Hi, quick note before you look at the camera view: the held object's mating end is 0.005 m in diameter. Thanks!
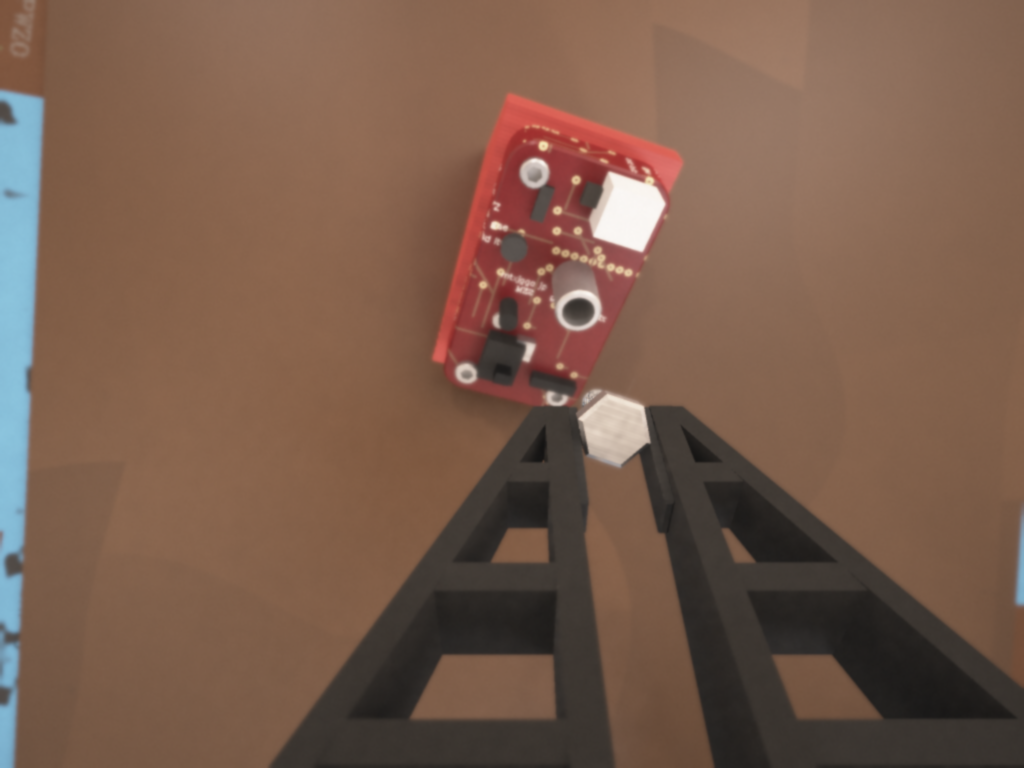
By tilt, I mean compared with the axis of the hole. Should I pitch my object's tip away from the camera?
No.
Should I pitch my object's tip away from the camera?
No.
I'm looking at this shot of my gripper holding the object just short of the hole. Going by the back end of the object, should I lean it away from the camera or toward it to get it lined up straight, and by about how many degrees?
Away from the camera, 30°
